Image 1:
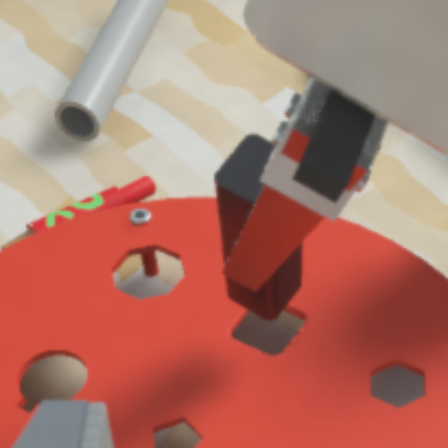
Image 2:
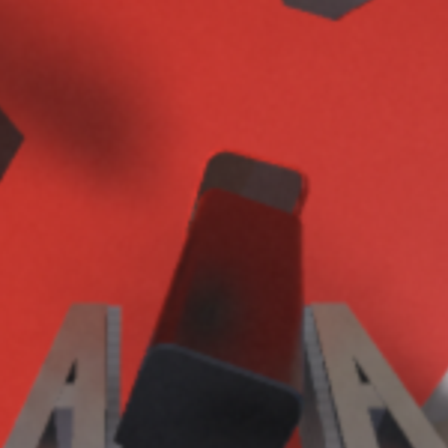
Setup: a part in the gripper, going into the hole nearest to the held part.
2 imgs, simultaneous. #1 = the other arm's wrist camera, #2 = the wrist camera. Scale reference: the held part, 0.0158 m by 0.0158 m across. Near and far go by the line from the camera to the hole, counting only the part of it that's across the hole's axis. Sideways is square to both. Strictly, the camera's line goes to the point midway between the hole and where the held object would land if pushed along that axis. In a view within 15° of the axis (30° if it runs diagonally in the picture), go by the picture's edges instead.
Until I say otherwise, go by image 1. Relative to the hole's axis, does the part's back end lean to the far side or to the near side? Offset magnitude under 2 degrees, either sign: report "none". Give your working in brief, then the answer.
Tip at (264, 288)
50 mm back along its center line: (259, 170)
If it were straight, that would be at (252, 134)
The difference has a component of 32.3 px to the near side
At about 3.02 px/mm, that's 32.3 / 3.02 = 10.7 mm
Its back end leans asin(10.7 / 50) = 12° that way, so its tip points to the far side
So: near side
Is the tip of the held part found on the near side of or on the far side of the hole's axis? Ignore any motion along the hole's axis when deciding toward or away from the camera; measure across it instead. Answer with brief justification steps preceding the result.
Image 1: tip at (264, 288), hole at (267, 324)
Image 2: tip at (237, 249), hole at (245, 211)
Let g be the gap along the axis, d the offset away from image 1's camera, and s the offset to the right in image 1
s ≈ 0.0 mm
In image 1 it looks 9.5 mm out along the axis: 0.66 g + 0.75 d = 9.5
In image 2 it looks -3.8 mm across the axis (right is positive): 0.97 d - 0.25 s = -3.8
Solving: g = 18.8 mm, d = -3.9 mm
So: near side
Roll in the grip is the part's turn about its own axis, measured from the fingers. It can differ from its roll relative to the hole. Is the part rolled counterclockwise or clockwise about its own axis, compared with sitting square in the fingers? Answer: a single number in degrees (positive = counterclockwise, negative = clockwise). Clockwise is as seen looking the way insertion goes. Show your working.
Across its tip, its midline runs from (240, 274) to (289, 303)
Square in the fingers, that would run from (236, 281) to (292, 296)
So it's rolled about 16° clockwise
So: -16
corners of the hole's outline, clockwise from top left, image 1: (257, 294), (308, 316), (277, 357), (225, 333)
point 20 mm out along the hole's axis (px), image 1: (263, 275)
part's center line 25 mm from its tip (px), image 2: (224, 321)
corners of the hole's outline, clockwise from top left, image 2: (211, 147), (310, 174), (275, 271), (181, 246)
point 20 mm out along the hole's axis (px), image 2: (264, 241)
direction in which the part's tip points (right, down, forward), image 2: [0.19, -0.50, 0.84]
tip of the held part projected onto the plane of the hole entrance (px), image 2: (222, 219)
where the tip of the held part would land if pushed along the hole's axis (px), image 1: (268, 335)
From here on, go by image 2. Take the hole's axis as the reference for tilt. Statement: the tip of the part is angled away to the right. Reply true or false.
true
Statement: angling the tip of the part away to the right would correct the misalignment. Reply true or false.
false
